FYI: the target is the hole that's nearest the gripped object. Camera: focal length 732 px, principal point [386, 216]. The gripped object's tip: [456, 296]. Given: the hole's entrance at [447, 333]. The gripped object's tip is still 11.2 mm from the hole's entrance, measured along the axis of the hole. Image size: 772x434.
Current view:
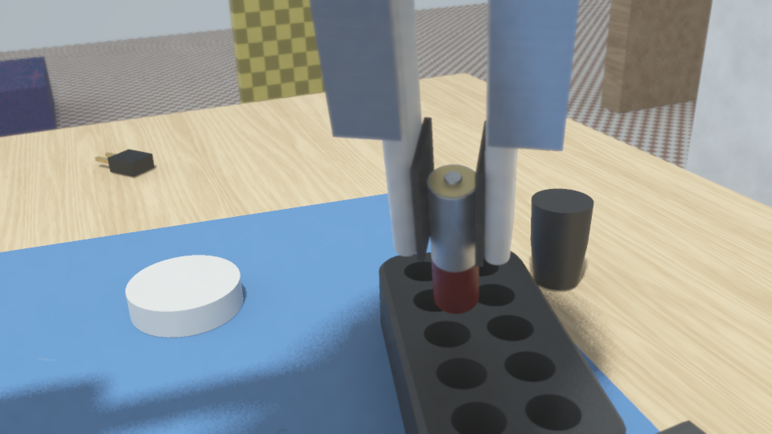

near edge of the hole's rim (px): [446, 347]
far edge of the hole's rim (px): [447, 320]
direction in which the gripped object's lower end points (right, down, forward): [0.08, 0.71, 0.70]
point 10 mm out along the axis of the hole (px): [447, 307]
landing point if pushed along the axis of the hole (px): [455, 326]
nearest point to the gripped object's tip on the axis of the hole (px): [447, 303]

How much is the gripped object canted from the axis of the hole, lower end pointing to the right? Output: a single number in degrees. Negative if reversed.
2

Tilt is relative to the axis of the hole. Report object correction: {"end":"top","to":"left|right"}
{"end":"top","to":"right"}

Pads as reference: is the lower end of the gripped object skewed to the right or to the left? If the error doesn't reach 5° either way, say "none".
none

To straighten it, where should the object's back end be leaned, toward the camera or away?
It should be leaned away from the camera.

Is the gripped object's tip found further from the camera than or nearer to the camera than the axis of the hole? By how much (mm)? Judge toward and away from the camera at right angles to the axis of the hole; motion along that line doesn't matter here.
4 mm further

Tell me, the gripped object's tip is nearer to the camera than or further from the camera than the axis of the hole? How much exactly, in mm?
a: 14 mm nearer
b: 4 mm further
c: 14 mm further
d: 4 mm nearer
b
